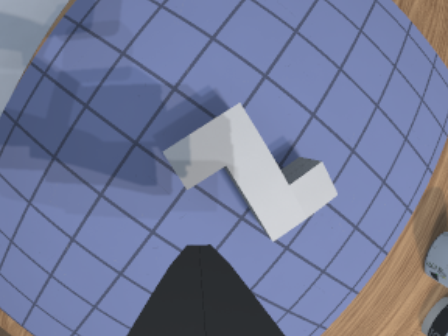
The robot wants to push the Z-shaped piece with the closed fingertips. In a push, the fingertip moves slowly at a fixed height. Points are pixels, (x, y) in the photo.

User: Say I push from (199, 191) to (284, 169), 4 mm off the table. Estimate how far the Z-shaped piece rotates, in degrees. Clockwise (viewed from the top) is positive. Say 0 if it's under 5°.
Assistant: -32
